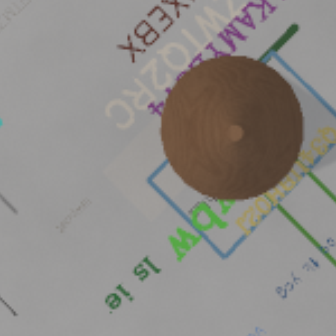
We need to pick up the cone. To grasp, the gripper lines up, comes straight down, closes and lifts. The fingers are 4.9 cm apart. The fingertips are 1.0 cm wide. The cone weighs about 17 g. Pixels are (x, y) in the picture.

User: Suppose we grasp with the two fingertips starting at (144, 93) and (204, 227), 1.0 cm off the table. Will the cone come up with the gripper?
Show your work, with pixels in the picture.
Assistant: Way in: clear.
The fingers overlap it by 0.3 cm from their tips.
They meet a corner or a slope.
That's too steep for friction to hold.
Answer: No
